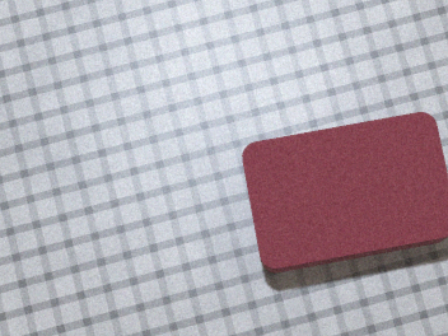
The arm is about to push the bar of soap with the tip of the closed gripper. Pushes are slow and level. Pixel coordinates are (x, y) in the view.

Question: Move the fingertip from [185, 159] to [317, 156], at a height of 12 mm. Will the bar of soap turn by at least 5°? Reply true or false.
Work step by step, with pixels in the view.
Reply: In the view, it goes mostly right.
The center of mass is at [347, 193].
The push's line passes above the center of mass.
Pushing right, above the center of mass, turns it clockwise.
Answer: true
